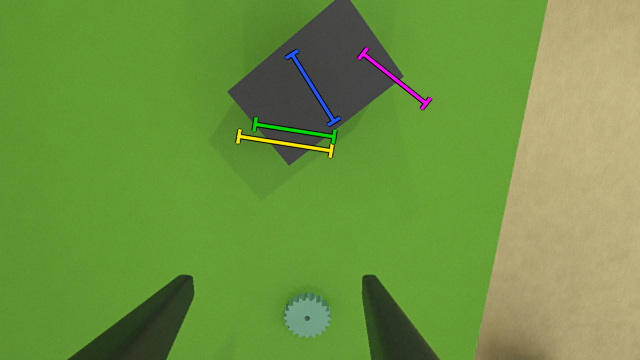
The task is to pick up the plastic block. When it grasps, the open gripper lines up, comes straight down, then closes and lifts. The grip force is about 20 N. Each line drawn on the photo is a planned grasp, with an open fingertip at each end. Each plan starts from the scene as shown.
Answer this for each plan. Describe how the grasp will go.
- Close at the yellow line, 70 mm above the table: The fingers miss it, and close on air.
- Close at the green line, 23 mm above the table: It slips out of the fingers as they lift.
